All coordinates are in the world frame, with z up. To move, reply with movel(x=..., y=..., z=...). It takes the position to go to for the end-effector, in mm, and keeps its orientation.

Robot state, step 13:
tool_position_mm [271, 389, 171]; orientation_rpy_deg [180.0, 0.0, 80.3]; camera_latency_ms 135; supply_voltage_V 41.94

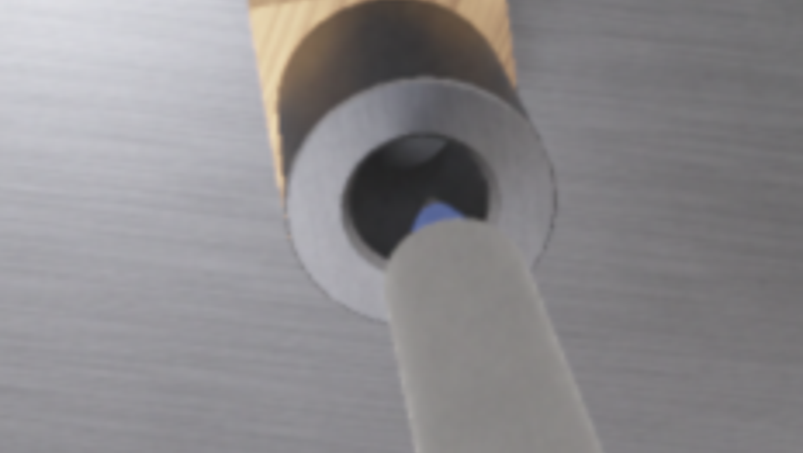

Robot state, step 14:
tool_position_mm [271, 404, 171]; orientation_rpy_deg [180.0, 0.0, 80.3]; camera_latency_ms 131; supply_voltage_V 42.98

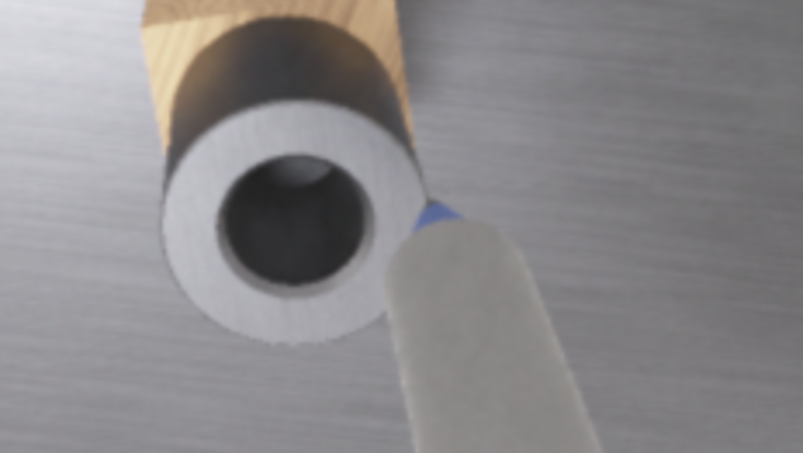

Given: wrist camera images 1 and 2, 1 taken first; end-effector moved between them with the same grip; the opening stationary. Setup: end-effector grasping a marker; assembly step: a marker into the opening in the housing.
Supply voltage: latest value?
42.98 V
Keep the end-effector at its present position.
movel(x=271, y=404, z=171)
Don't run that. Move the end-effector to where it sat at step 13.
movel(x=271, y=389, z=171)
